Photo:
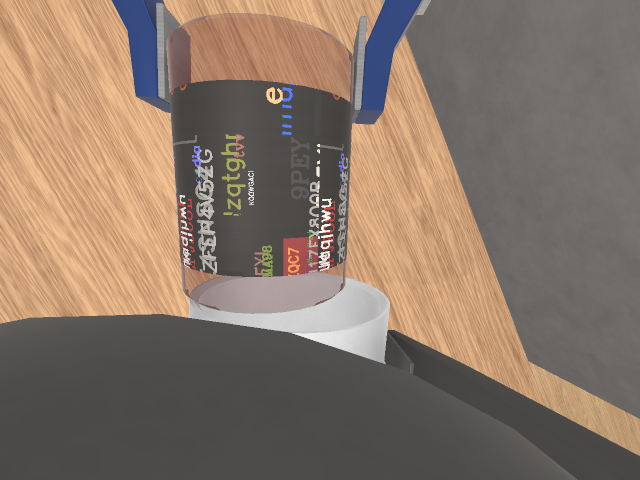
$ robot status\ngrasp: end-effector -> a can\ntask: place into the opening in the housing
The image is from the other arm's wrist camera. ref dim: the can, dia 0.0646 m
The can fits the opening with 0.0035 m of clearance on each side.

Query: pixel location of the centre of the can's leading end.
[267, 283]
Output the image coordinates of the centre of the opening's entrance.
[293, 292]
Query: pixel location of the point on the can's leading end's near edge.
[262, 313]
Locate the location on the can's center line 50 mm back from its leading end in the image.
[266, 159]
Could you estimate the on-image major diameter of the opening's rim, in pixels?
182 px
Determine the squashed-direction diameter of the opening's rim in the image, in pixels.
57 px
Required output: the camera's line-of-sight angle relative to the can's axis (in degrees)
71.5°
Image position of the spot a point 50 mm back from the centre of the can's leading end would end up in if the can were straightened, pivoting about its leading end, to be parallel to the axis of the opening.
[273, 160]
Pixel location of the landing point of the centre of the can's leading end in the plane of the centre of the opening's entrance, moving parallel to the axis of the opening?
[267, 288]
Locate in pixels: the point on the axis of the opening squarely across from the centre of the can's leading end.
[293, 286]
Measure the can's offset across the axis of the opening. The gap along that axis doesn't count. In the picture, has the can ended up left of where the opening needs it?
Yes
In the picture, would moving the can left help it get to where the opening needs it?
No
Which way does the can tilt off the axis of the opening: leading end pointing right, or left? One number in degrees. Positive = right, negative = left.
3.0
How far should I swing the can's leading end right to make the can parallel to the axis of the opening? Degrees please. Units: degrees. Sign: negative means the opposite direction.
-3.0
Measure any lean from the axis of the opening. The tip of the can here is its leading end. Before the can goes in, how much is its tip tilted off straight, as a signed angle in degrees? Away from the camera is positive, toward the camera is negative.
+2.7°
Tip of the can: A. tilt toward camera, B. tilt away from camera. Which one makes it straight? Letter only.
A
